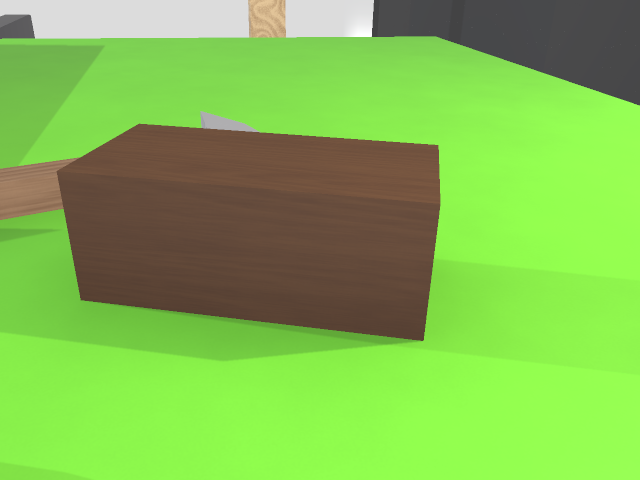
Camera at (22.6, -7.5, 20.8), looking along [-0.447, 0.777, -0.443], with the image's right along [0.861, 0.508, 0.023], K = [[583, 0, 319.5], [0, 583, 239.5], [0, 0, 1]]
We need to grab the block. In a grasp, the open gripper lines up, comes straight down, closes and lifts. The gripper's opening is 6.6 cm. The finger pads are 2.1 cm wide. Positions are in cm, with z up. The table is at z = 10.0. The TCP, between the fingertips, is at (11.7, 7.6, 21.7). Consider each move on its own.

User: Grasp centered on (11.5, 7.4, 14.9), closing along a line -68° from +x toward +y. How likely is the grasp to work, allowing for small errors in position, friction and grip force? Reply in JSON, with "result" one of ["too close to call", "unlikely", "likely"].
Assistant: {"result": "unlikely"}

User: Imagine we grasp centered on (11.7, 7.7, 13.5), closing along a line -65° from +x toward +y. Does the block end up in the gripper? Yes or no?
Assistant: Yes
